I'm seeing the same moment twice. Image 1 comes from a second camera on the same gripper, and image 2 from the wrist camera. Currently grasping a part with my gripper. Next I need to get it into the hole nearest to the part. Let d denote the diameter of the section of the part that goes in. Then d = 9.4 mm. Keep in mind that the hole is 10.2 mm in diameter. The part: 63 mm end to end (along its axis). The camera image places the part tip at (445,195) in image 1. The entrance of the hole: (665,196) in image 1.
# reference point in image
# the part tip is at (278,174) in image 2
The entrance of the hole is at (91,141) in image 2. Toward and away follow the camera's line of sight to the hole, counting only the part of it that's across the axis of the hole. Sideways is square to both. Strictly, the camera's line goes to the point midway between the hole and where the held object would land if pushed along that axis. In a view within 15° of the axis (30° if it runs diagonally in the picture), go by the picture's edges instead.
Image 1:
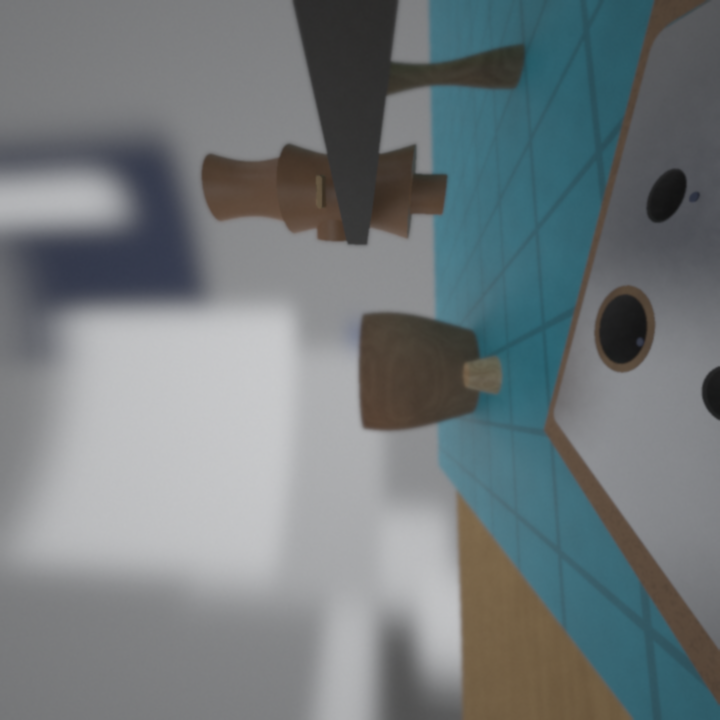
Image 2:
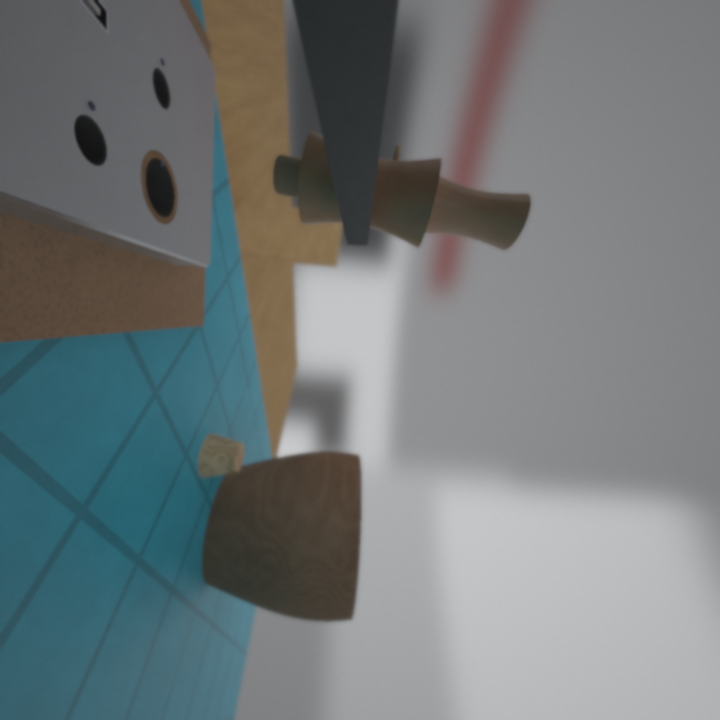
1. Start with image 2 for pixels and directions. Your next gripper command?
Swing the part's tail end 4.4 degrees toward the top of the picture and 6.2 degrees further from the camera, pivoting on its leading end. Move the part 2.6 mm toward the top of the picture and 3.9 mm further from the camera. Then slide it straight in.
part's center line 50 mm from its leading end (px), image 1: (260,190)
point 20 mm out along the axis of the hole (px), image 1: (572,201)
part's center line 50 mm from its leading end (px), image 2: (464,213)
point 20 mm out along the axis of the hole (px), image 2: (170,150)
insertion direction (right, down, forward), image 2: [-0.99, -0.08, -0.06]
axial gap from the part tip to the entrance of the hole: 48.9 mm
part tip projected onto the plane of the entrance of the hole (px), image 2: (83,152)
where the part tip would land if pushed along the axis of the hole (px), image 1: (657,183)
